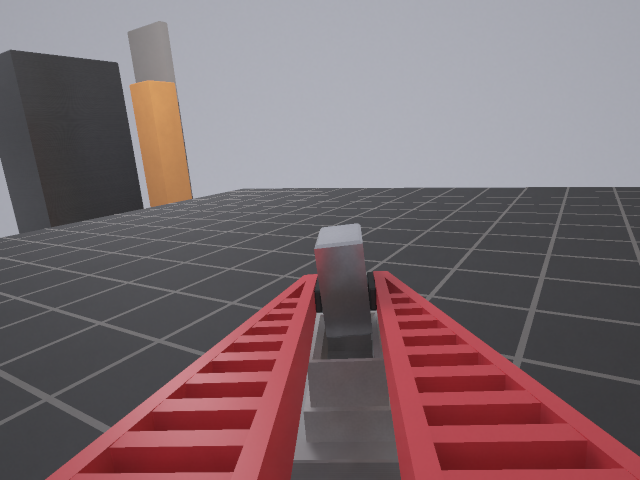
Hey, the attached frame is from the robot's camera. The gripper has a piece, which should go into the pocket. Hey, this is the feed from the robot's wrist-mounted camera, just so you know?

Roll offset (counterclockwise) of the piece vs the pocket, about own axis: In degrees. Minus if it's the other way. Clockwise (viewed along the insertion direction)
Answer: 0
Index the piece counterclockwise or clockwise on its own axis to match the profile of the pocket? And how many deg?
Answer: 0°
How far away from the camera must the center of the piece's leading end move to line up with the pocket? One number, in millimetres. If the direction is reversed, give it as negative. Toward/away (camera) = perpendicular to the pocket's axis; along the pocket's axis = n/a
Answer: -6.0
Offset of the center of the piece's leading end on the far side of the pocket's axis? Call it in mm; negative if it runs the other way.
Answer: 6.0
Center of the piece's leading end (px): (349, 319)
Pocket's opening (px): (347, 333)
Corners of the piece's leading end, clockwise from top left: (332, 307), (366, 303), (370, 334), (330, 338)
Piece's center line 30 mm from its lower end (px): (339, 235)
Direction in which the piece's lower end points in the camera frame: [0.13, 0.96, 0.23]
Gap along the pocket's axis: 2.2 mm
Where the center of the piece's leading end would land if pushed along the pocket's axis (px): (350, 325)
